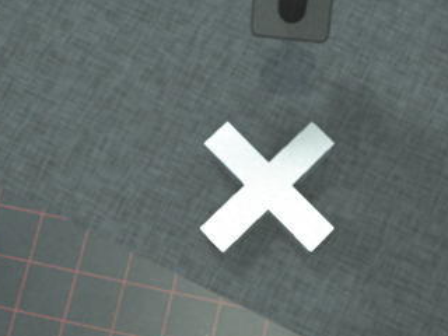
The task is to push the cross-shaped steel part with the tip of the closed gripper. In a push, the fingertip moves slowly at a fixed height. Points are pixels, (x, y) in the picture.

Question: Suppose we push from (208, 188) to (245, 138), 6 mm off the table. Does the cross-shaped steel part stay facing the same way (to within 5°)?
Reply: No
